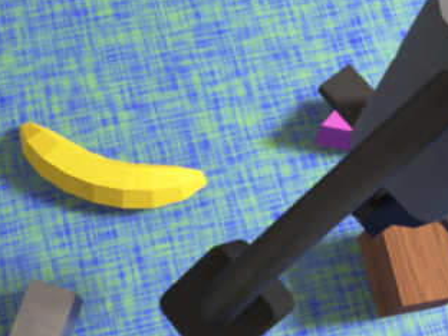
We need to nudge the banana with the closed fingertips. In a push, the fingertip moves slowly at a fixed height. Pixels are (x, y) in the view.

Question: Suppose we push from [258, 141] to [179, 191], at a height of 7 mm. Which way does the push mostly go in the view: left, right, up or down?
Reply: left

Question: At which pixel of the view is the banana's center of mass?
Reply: [103, 173]

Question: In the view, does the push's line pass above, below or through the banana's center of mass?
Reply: Below it

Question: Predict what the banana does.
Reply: It slides, and turns clockwise by about 15° (seen from above).
